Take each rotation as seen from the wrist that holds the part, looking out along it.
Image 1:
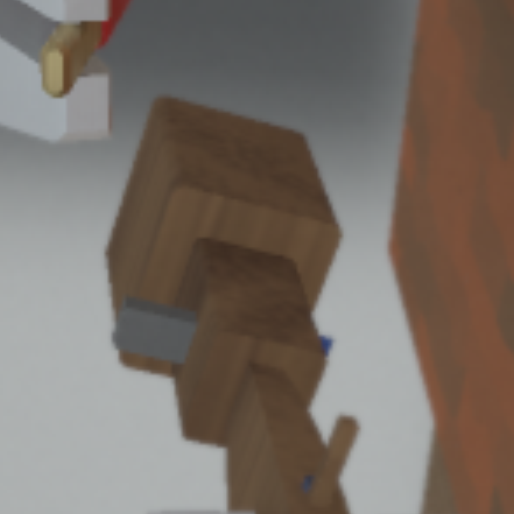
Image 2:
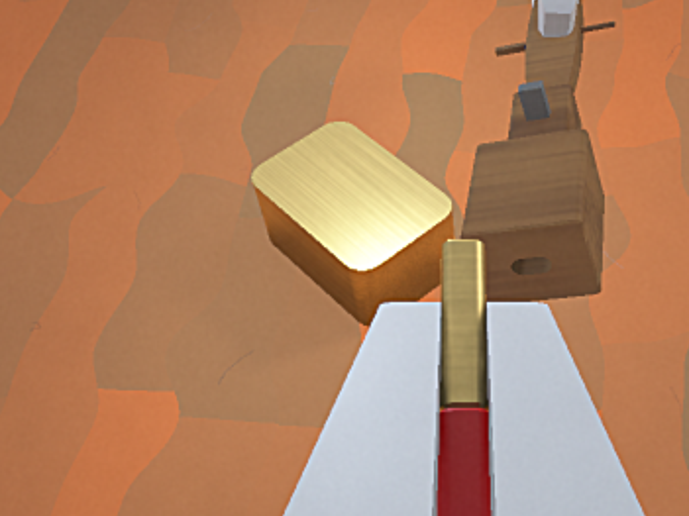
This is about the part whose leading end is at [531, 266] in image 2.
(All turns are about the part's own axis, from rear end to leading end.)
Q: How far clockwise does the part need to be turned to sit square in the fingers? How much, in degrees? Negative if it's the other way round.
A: -18

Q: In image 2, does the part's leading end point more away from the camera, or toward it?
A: toward
